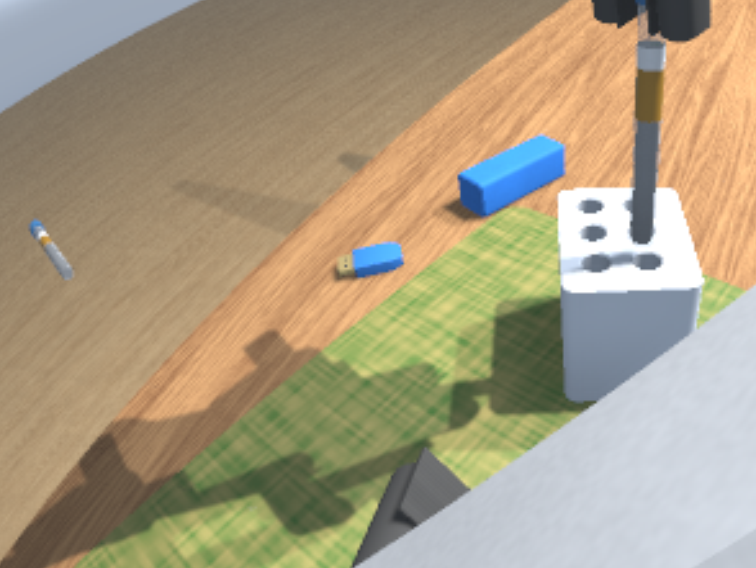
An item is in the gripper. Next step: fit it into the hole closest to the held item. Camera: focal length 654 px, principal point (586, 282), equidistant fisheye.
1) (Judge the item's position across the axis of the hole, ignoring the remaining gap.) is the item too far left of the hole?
yes
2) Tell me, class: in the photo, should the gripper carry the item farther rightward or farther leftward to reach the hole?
It should carry it farther rightward.
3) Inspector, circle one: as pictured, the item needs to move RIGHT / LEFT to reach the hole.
Right
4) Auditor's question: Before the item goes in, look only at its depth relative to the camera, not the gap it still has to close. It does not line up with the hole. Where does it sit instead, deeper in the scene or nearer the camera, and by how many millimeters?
Deeper in the scene, 2.7 mm
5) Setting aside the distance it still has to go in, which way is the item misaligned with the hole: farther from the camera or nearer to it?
Farther
